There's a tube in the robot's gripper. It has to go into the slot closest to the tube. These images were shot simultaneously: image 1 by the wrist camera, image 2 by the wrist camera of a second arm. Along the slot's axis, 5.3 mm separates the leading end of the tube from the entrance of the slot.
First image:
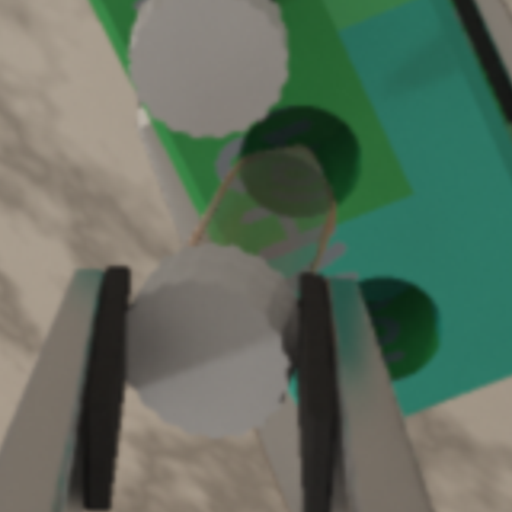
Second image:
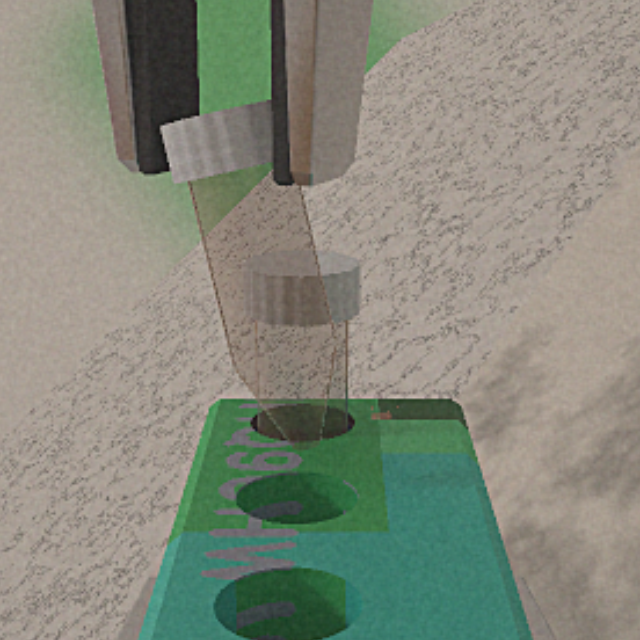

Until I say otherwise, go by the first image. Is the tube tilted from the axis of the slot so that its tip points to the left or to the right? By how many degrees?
14.3 degrees right

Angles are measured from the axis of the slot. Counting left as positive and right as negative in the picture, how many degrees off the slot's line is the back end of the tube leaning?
14.3°
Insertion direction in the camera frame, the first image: [0.01, -0.27, 0.96]
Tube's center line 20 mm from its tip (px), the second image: x=269, y=288
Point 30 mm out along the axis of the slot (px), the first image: x=310, y=301
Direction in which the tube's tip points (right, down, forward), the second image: [0.22, 0.97, 0.14]
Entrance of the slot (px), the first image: x=300, y=162
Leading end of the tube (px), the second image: x=307, y=446
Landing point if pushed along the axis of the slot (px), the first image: x=299, y=137
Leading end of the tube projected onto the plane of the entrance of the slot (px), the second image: x=307, y=486
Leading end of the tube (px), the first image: x=300, y=158
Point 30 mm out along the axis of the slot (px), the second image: x=294, y=254
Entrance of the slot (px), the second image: x=296, y=496

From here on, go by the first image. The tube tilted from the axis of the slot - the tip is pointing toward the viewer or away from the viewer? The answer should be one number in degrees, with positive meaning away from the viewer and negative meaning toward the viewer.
1.7

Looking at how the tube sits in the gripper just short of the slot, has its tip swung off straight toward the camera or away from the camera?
Its tip has swung 1.7° away from the camera.

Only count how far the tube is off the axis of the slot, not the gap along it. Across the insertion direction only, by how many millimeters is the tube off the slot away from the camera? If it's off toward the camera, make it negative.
-3.2 mm
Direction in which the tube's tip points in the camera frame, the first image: [0.26, -0.25, 0.93]

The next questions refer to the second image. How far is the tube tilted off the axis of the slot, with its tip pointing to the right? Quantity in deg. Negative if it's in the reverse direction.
12.6
